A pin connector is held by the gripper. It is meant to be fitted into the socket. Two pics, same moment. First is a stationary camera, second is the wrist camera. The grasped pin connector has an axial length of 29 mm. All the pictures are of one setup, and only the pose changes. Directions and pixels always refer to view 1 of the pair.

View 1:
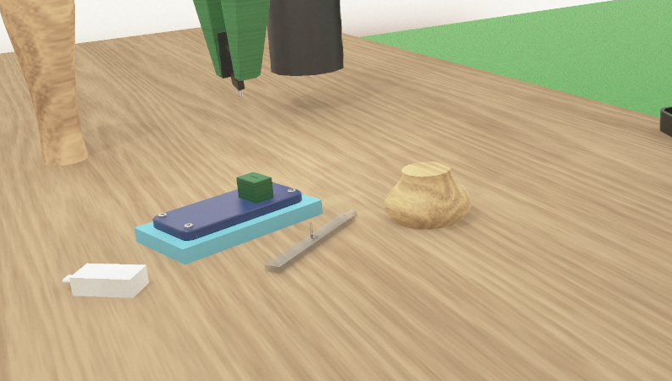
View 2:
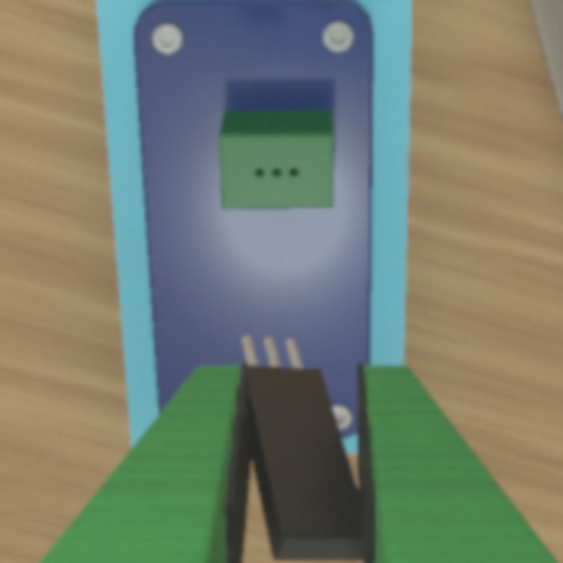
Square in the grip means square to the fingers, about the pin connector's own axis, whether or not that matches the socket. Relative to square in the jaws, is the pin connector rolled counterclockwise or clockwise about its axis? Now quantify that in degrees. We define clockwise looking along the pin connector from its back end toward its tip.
15 deg clockwise
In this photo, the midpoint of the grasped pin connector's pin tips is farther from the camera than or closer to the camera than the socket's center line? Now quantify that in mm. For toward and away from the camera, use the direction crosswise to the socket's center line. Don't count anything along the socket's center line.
1.9 mm closer

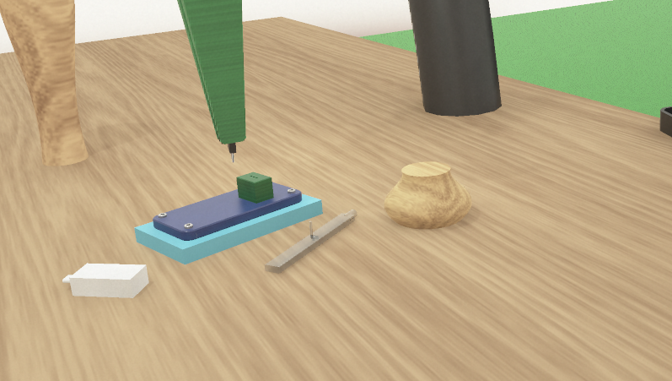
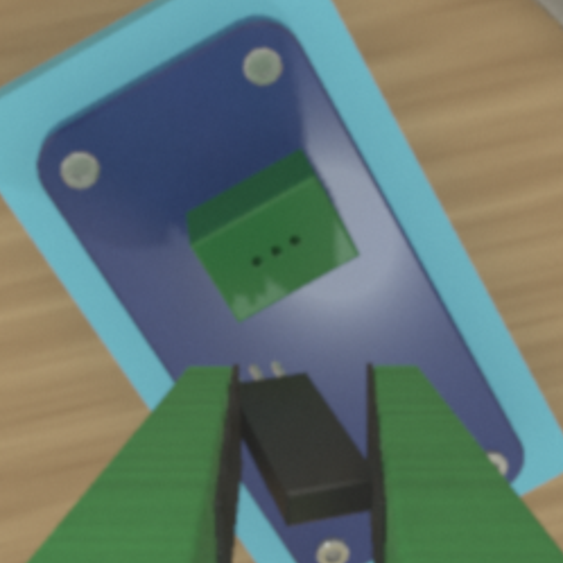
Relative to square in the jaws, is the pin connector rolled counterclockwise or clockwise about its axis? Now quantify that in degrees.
1 deg counterclockwise
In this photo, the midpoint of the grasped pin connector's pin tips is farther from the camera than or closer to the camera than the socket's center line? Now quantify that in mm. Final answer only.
2.9 mm farther

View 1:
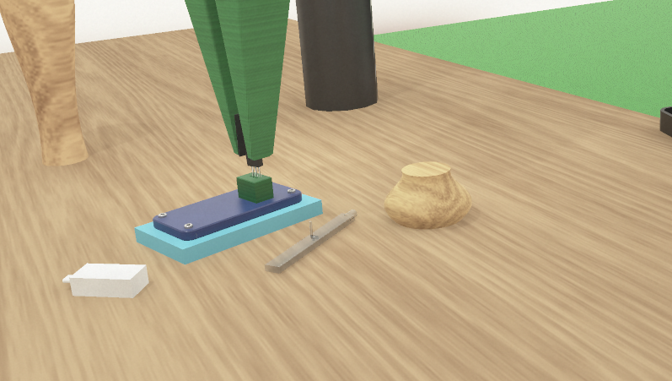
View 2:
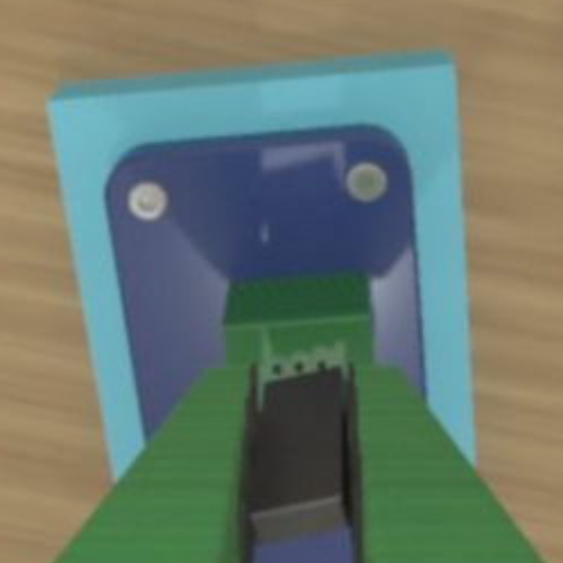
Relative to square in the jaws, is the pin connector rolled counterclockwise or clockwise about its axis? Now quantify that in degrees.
15 deg counterclockwise

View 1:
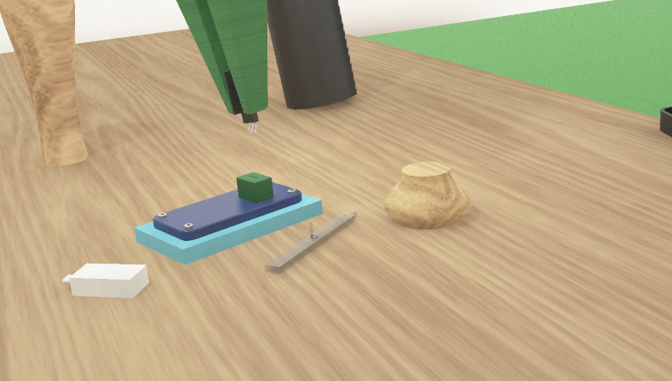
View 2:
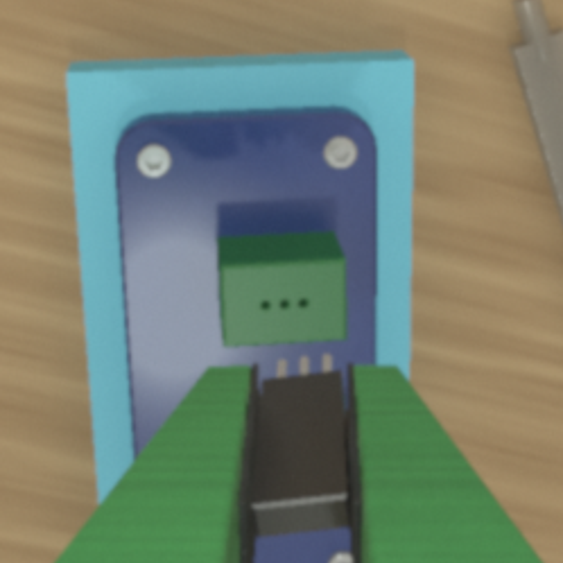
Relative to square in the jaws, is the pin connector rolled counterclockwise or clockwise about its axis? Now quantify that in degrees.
7 deg counterclockwise
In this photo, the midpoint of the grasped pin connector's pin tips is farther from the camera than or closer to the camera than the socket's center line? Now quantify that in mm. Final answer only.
1.9 mm farther
